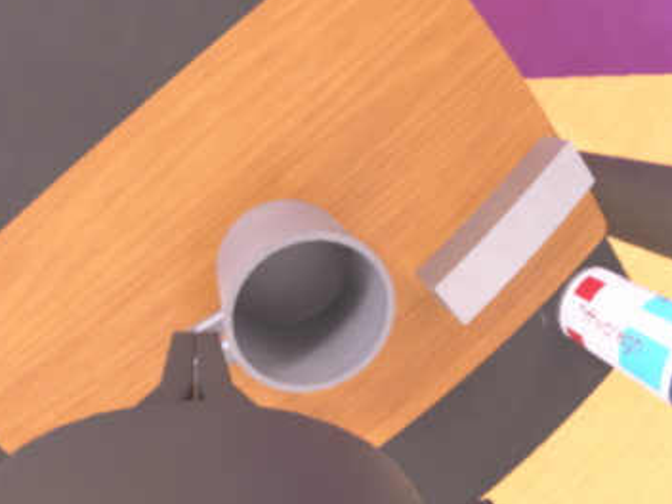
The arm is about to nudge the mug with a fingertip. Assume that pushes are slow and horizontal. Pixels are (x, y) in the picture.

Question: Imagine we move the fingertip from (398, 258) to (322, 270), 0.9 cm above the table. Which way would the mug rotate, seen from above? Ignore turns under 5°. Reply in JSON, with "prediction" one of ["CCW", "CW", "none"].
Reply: {"prediction": "none"}

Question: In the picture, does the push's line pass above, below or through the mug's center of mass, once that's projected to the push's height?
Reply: Through it
